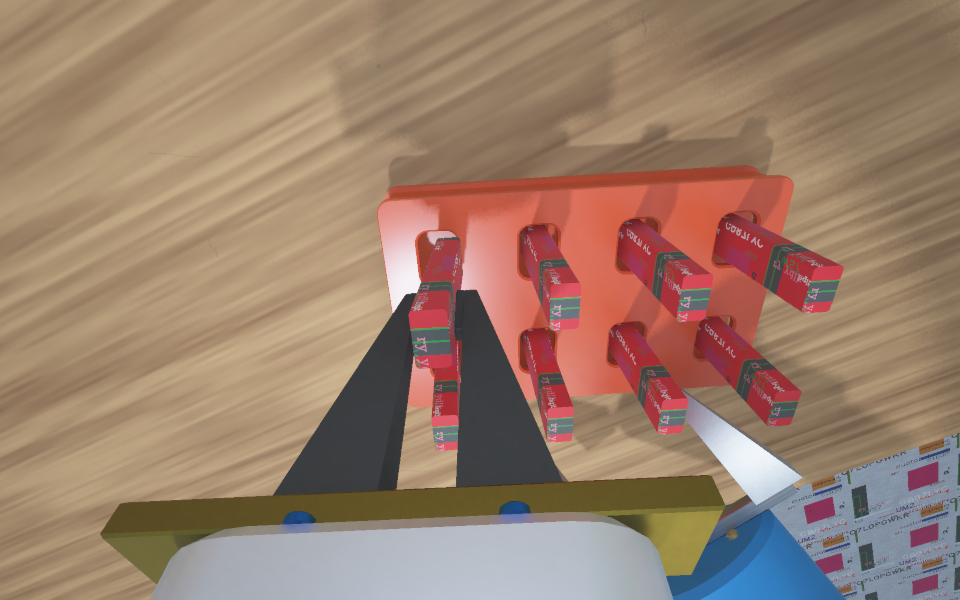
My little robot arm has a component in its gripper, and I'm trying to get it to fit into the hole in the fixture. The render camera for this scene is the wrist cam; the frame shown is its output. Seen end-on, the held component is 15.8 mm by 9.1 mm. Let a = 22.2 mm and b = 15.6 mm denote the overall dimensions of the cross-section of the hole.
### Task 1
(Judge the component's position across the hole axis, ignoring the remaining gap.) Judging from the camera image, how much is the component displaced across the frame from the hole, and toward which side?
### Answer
4.2 mm toward the right

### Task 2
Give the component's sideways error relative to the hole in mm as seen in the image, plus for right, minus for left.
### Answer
+4.2 mm

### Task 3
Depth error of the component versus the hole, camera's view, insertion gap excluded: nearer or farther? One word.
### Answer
nearer

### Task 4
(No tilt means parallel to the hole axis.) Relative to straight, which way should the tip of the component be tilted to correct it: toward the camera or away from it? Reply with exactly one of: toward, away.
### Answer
toward

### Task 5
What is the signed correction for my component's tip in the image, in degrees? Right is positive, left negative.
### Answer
-3.5°

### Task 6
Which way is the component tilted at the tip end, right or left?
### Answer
Right

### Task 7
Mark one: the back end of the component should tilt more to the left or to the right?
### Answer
right
